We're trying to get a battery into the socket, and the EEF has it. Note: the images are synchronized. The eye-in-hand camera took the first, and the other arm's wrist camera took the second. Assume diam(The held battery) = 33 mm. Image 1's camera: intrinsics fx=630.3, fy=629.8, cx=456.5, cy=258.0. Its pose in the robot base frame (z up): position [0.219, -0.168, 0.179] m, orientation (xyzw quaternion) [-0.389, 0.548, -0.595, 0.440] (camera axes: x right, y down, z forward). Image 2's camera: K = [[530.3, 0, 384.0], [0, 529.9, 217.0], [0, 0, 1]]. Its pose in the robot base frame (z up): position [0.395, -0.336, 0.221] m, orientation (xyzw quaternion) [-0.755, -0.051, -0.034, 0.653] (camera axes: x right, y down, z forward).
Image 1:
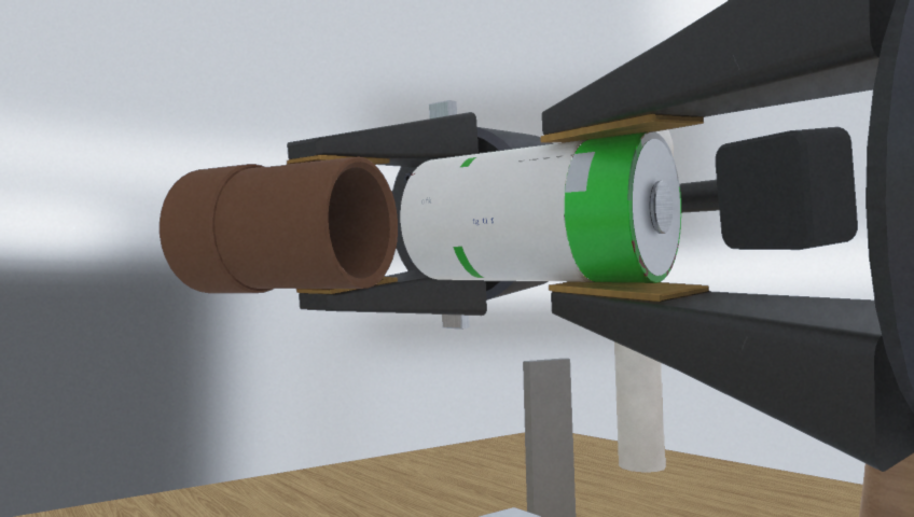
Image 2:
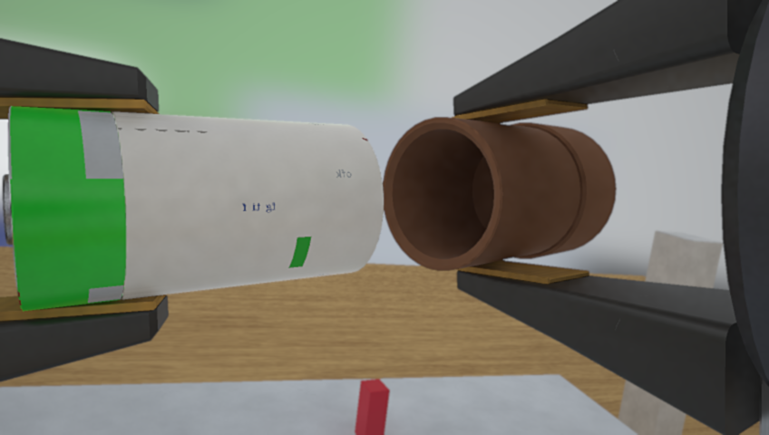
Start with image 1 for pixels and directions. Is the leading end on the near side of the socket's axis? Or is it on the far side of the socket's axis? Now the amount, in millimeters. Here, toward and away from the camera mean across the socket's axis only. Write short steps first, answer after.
Image 1: leading end at (439, 219), socket at (365, 222)
Image 2: leading end at (345, 199), socket at (435, 194)
Let g be the gap along the axis, d the offset away from image 1's camera, and s the offset downward in image 1
s ≈ 0.3 mm
In image 1 it looks 20.4 mm out along the axis: 0.84 g + 0.55 d = 20.4
In image 2 it looks 20.1 mm out along the axis: 0.64 g - 0.77 d + 0.02 s = 20.1
Solving: g = 26.8 mm, d = -3.8 mm
Final answer: near side, 3.8 mm

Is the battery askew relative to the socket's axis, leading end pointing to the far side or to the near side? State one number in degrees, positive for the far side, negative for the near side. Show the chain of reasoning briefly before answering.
If it were straight, the battery would be seen about 64° from end-on
It's seen about 51° from end-on
Its rear end leans 64 - 51 = 13° to the near side, so its leading end points to the far side
Final answer: 13
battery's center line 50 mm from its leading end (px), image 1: (610, 210)
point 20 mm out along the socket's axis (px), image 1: (424, 219)
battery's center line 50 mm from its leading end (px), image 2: (91, 207)
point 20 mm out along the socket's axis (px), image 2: (379, 196)
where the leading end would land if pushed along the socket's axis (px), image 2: (423, 195)
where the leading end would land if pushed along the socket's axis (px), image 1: (357, 224)
